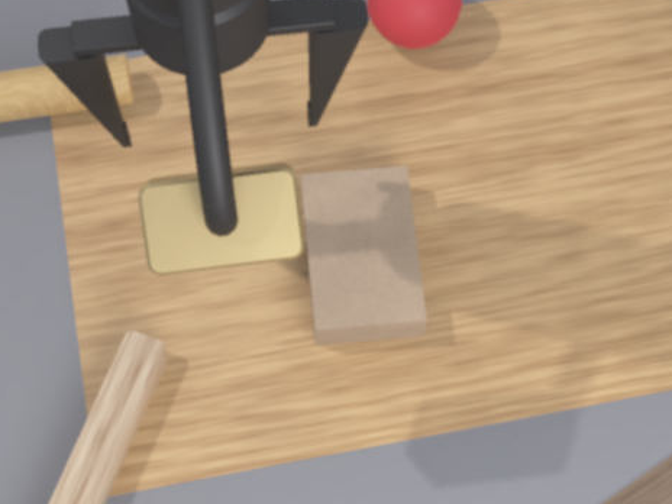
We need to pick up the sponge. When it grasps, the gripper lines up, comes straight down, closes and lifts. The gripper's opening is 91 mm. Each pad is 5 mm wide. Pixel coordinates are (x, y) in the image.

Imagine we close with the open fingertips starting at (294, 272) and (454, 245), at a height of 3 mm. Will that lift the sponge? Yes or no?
Yes
